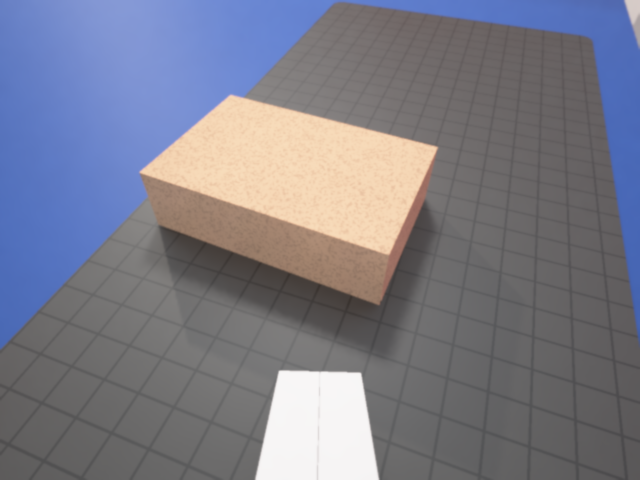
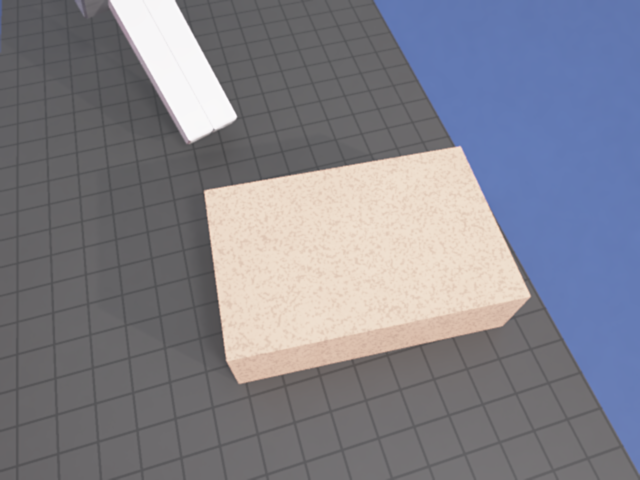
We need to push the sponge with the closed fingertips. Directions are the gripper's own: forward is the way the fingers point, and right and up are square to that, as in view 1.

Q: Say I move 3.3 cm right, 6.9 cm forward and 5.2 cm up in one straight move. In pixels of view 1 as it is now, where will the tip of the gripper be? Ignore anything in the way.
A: (399, 201)

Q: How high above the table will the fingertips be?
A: 1.3 cm

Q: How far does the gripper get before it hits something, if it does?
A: About 4.0 cm
